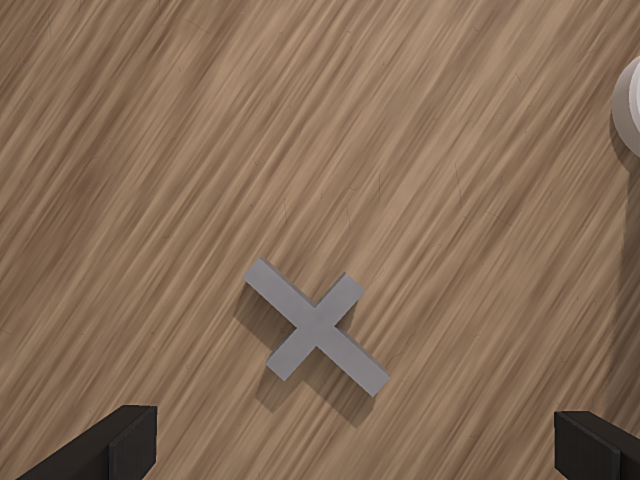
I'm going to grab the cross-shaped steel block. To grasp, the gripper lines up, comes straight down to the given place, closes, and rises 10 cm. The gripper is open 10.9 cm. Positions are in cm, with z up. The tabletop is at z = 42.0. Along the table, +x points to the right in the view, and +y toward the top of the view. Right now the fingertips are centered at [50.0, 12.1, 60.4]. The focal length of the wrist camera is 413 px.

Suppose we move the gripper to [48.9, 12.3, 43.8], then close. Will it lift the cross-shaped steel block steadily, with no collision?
Yes

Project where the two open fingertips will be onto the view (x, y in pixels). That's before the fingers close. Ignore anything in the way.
[239, 323] and [399, 325]
